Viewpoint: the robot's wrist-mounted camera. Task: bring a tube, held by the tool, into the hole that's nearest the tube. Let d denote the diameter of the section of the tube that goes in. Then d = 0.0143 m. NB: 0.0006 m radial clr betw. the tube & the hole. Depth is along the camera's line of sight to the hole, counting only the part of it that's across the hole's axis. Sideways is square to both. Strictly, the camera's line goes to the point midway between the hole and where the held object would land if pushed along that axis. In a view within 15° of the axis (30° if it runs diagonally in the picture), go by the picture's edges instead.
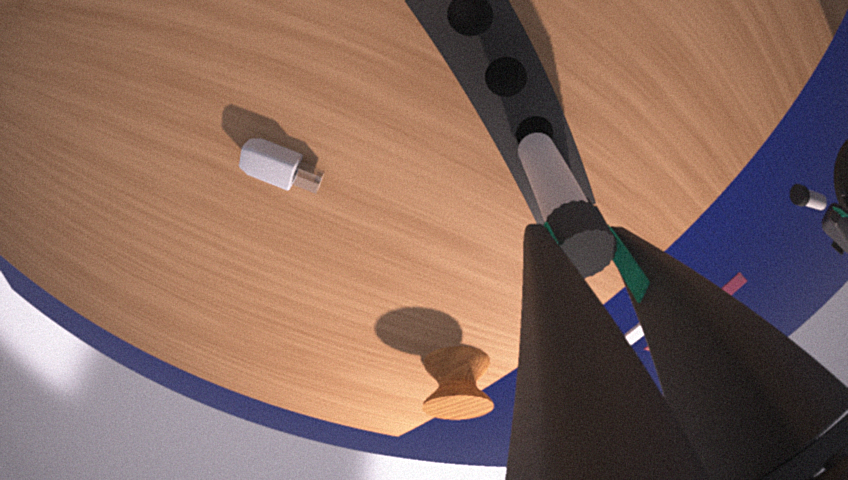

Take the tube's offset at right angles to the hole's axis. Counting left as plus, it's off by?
2.6 mm
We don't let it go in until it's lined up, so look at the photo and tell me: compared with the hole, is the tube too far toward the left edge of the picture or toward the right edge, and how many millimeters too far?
Toward the left edge, 2.6 mm
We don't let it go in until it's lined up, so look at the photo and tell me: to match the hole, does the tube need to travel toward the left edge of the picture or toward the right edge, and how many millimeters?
Toward the right edge, 2.6 mm
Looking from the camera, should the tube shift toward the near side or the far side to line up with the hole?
Near side
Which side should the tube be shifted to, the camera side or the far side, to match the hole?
The camera side, 3.9 mm.
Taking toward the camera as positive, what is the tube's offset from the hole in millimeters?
-3.9 mm
